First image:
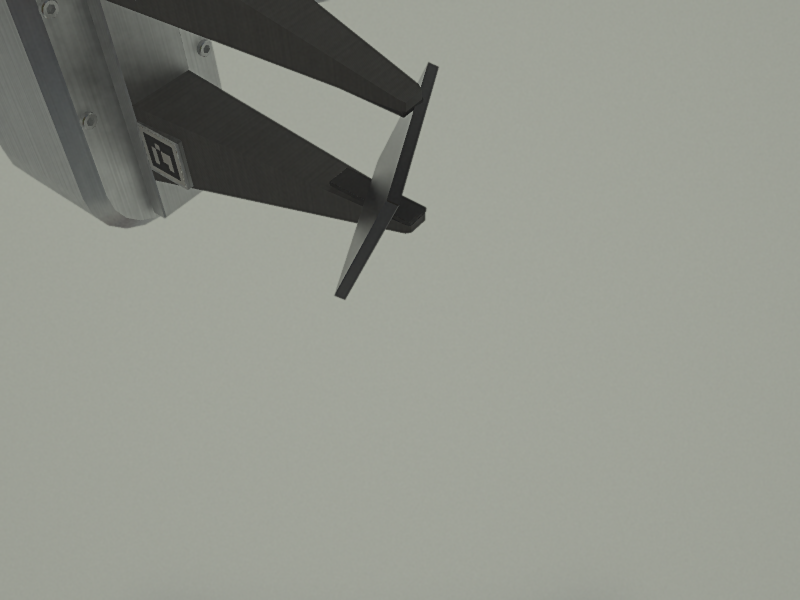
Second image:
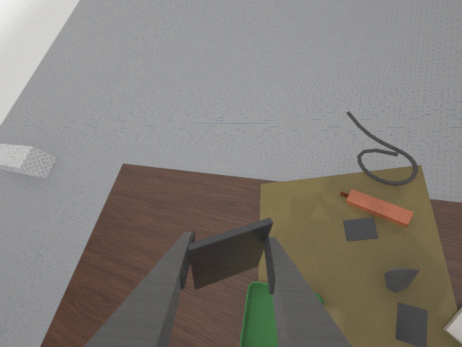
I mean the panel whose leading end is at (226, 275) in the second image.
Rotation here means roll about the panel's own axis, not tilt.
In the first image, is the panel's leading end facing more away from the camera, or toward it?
toward
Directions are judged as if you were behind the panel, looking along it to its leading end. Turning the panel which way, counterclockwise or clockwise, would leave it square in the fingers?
clockwise
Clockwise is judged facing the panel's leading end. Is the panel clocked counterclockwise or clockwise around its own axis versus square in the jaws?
clockwise
